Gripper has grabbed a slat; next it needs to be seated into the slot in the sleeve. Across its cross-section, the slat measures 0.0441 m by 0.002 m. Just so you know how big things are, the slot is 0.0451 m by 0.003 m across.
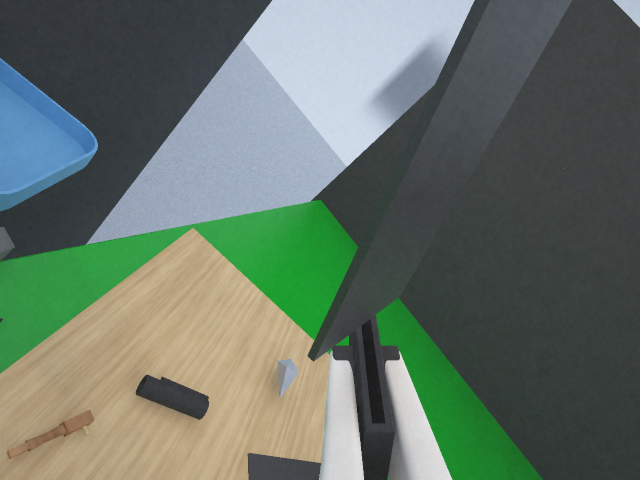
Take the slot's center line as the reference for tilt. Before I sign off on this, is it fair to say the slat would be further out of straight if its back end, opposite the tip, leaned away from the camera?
Yes
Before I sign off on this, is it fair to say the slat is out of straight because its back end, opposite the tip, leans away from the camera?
Yes
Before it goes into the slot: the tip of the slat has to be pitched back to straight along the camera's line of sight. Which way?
Away from the lens
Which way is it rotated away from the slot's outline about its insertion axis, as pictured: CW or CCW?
CW
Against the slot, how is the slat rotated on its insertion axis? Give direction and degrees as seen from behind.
Clockwise 39°
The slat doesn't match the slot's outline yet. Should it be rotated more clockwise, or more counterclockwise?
It should be rotated more counterclockwise.
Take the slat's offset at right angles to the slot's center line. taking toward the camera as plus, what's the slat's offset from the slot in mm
-3.4 mm
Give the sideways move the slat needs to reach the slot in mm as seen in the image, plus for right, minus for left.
+2.7 mm
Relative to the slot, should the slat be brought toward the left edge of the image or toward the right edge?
It should be brought toward the right edge.
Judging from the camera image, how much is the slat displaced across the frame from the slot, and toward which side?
2.7 mm toward the left
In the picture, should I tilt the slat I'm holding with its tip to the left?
No
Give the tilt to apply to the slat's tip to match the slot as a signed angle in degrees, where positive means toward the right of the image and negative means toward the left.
+19°
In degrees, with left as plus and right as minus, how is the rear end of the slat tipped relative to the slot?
-19°
